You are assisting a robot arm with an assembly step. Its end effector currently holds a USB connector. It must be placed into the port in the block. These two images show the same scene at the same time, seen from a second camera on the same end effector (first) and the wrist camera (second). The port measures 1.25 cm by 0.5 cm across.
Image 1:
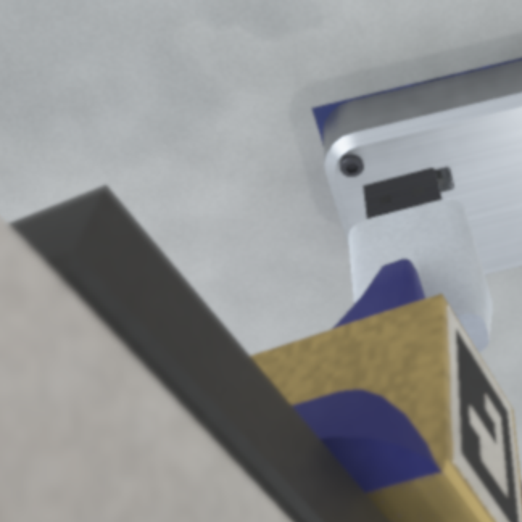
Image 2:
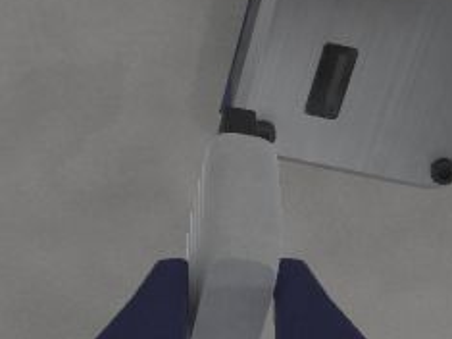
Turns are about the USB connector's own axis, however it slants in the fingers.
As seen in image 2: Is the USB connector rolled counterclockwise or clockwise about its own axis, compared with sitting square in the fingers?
Clockwise
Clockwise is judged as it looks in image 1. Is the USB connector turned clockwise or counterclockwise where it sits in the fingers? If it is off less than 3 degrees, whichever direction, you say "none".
Clockwise
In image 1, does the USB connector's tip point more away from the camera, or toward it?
Away
